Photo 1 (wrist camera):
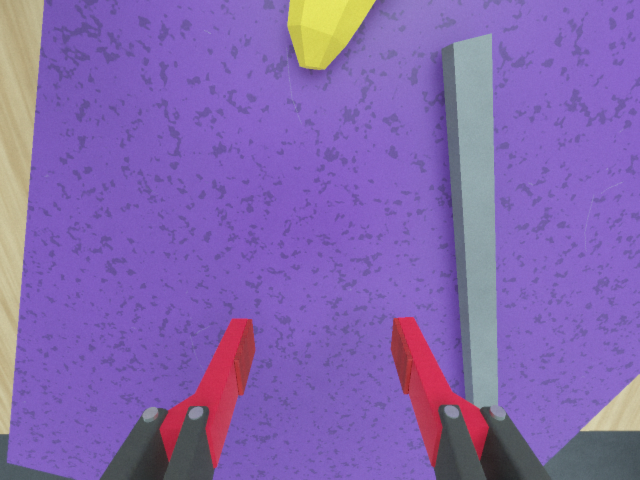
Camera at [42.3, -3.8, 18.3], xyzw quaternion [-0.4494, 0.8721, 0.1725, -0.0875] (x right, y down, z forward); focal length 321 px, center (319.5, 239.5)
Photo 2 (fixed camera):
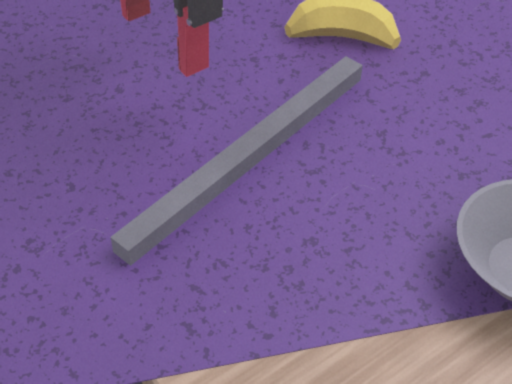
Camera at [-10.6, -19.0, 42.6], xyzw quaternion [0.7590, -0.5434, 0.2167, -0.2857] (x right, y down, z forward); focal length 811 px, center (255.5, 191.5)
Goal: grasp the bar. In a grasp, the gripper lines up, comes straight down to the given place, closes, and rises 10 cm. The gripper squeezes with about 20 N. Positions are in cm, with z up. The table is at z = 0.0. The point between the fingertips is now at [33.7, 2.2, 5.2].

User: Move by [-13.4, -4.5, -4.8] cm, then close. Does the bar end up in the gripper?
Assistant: Yes
